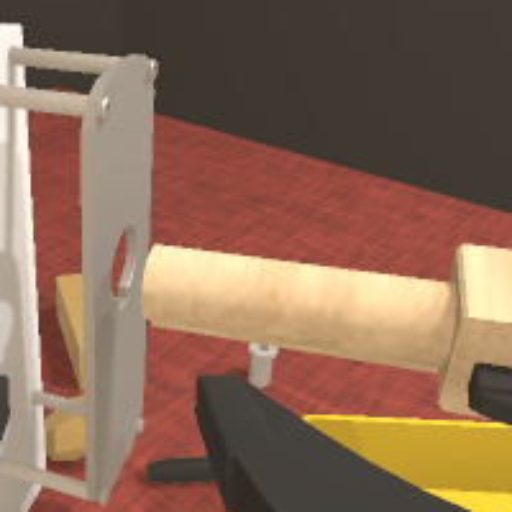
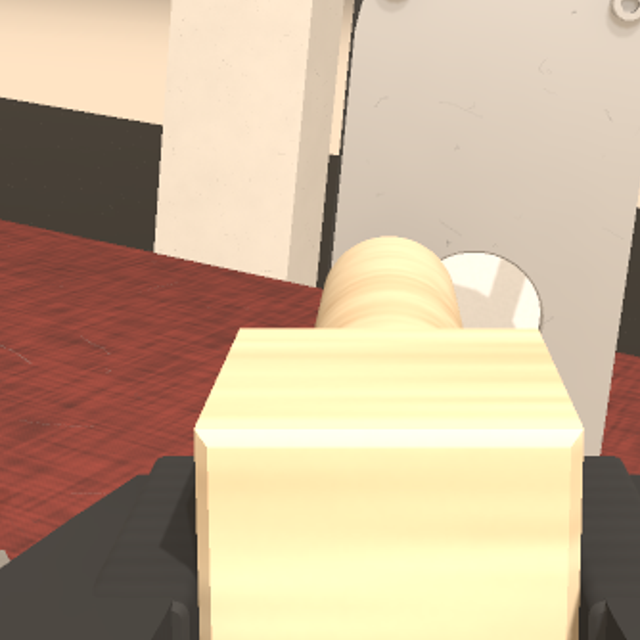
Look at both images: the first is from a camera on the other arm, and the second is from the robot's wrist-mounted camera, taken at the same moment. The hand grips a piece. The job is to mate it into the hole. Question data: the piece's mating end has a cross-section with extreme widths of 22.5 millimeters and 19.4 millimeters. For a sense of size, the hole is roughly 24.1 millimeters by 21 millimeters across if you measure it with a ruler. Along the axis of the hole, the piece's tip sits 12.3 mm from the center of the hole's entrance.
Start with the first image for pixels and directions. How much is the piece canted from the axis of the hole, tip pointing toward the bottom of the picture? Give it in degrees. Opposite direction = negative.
+3

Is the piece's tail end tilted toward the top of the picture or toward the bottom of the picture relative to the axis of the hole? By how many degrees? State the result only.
up, 3 degrees

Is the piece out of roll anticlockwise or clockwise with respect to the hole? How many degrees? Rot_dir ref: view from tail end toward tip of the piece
anticlockwise, 6 degrees

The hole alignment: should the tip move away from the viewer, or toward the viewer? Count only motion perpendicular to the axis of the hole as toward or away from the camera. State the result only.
away

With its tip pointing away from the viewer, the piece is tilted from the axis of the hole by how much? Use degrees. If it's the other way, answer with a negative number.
-1

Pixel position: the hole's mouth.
[124, 263]

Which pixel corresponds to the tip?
[152, 281]

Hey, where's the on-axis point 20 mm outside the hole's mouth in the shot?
[193, 277]

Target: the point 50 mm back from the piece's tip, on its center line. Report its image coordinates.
[356, 311]

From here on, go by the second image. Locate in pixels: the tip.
[388, 302]

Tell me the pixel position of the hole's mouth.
[473, 318]

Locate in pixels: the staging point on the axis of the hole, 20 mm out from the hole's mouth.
[476, 356]

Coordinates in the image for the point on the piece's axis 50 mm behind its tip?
[388, 404]

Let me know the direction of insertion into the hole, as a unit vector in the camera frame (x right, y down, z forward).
[0.04, -0.21, 0.98]

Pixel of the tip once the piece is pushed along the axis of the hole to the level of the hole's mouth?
[392, 281]

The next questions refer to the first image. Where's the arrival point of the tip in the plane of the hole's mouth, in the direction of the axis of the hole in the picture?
[107, 272]

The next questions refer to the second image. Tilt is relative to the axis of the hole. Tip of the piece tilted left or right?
Left

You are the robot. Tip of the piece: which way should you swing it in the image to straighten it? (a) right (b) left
a
